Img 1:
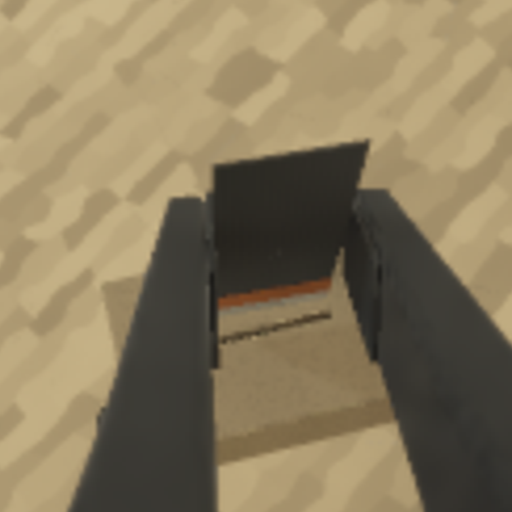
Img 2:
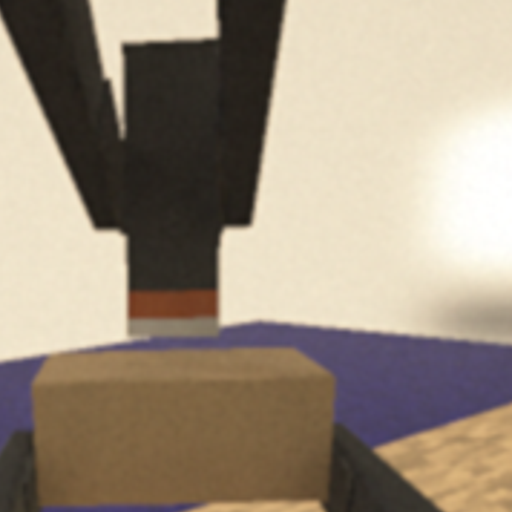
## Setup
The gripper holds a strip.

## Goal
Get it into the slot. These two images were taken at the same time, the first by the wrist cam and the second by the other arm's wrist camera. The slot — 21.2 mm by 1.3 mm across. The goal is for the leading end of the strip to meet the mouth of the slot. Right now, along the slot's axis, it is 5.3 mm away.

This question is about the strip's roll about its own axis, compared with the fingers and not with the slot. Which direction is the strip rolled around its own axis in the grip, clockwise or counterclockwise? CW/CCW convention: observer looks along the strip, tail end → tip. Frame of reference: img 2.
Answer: counterclockwise
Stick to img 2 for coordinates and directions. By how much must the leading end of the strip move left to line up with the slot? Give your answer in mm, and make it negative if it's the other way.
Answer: -0.6
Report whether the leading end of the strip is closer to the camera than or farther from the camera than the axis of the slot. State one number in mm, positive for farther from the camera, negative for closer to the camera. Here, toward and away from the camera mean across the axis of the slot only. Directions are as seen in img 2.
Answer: 2.5
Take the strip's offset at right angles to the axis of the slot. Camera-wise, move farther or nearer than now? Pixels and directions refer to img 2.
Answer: Nearer
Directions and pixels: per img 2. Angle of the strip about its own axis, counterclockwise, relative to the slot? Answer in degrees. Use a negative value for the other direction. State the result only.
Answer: -4
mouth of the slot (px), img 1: (275, 327)
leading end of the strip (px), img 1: (271, 305)
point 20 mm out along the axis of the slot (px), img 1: (281, 290)
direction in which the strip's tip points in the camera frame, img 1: [0.01, 0.39, 0.92]
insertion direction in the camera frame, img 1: [0.01, 0.39, 0.92]
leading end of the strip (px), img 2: (173, 336)
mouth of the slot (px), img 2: (175, 361)
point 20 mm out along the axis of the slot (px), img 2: (175, 270)
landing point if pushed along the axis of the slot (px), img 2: (173, 359)
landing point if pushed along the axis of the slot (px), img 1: (270, 314)
